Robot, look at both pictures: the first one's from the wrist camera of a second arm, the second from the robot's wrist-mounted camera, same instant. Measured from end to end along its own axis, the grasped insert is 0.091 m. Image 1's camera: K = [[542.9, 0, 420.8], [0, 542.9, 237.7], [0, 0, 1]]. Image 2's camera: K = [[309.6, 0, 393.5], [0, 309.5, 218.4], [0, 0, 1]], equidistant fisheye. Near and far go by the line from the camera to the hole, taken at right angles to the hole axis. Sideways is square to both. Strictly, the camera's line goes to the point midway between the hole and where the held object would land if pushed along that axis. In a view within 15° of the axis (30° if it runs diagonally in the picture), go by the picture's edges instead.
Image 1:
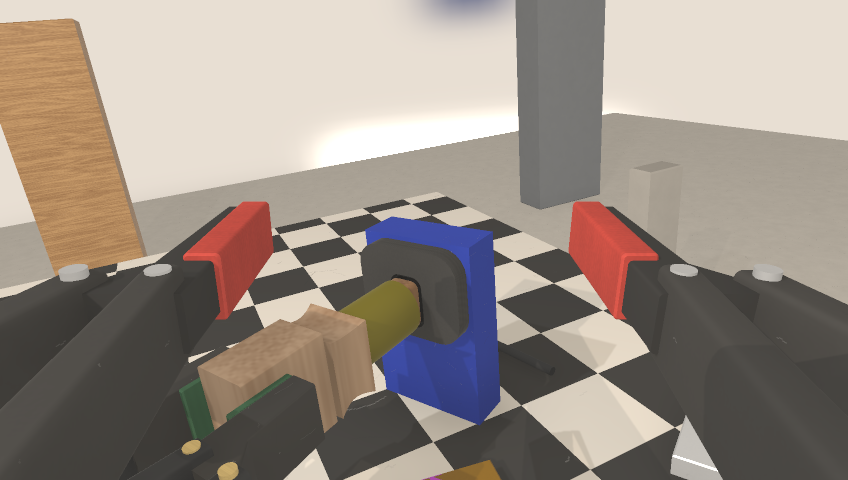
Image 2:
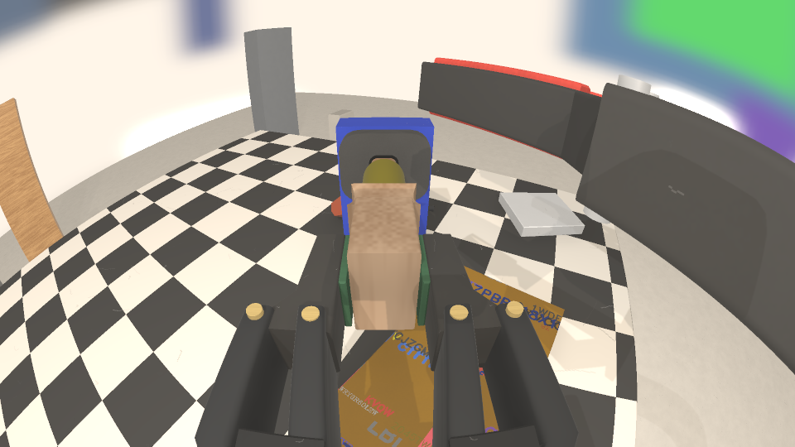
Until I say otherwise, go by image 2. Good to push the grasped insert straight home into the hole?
Yes. It's lined up and straight, so slide it straight in.
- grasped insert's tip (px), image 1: (407, 301)
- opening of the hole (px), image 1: (407, 301)
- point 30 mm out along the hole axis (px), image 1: (361, 333)
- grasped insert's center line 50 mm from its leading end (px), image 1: (324, 359)
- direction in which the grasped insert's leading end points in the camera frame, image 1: [0.58, -0.34, 0.74]
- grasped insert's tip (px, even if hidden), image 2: (383, 175)
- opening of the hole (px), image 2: (383, 174)
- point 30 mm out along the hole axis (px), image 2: (383, 201)
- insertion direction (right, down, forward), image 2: [-0.03, -0.55, 0.83]
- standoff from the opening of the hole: 0 mm
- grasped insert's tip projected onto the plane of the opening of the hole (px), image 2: (383, 174)
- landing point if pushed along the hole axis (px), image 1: (407, 301)
